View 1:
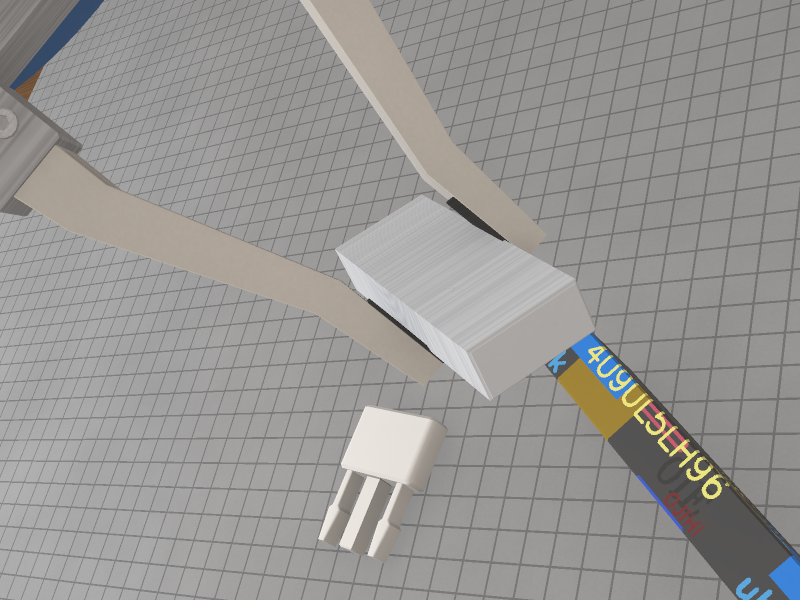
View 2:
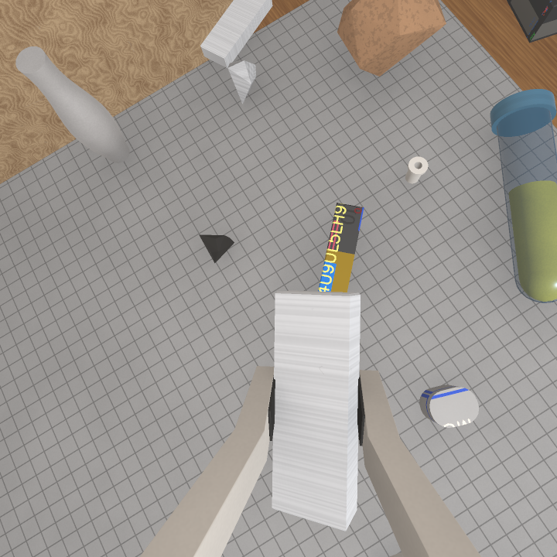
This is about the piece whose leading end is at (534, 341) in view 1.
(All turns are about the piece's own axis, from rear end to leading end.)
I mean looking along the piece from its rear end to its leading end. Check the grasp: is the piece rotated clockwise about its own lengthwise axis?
no
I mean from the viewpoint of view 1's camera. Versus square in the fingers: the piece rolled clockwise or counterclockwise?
clockwise
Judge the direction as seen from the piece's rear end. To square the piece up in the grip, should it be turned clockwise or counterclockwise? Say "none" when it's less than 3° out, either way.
clockwise
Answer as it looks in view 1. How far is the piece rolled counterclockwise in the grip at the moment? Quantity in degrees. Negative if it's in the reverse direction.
-21
